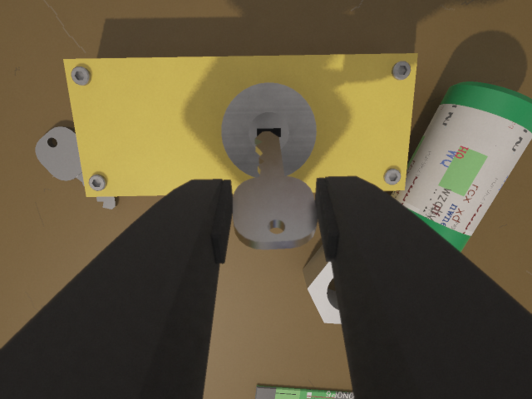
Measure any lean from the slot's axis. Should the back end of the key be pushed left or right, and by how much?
Left, 3°
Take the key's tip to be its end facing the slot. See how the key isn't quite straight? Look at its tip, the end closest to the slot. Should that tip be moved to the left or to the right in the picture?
Right
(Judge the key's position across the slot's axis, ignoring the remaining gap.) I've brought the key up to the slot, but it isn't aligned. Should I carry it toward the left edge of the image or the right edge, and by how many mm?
The right edge, 1 mm
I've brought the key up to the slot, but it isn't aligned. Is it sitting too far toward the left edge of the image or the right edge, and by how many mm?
The left edge, 1 mm
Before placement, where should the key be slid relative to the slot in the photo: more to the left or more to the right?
It should be slid more to the right.
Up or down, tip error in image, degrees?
Up 35°
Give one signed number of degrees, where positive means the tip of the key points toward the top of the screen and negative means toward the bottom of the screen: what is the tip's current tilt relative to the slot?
35
